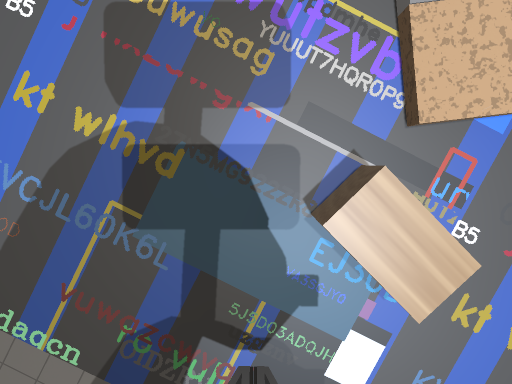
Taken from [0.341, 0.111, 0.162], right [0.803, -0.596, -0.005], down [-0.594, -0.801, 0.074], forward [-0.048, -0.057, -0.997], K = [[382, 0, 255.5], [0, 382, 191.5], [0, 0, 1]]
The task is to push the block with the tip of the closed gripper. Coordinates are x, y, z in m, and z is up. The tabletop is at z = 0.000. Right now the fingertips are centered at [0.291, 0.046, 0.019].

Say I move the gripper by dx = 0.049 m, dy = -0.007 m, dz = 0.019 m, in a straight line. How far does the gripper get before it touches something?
All the way
